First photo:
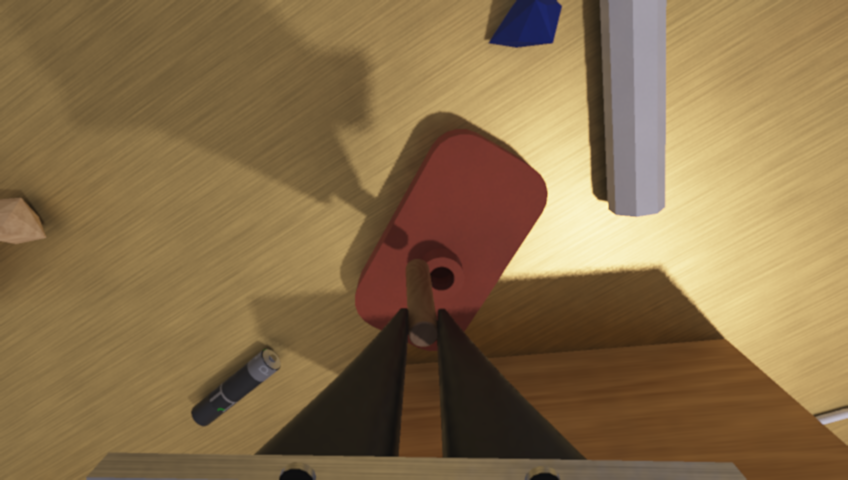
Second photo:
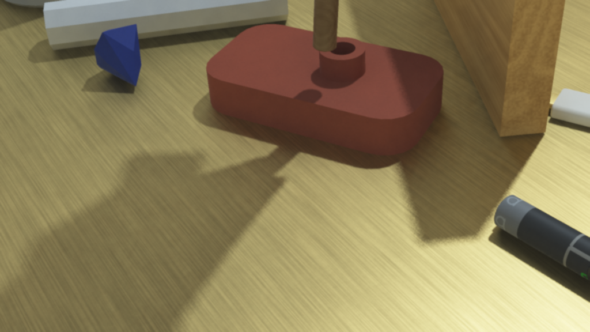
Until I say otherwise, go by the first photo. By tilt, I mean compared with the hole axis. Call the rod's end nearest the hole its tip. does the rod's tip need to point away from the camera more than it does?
yes
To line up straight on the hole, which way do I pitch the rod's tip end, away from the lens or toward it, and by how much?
Away from the lens, 4°
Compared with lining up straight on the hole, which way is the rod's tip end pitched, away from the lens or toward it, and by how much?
Toward the lens, 4°
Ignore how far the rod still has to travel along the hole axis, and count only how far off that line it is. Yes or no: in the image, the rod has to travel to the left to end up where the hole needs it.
No
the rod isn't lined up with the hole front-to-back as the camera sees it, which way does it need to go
back, away from the camera
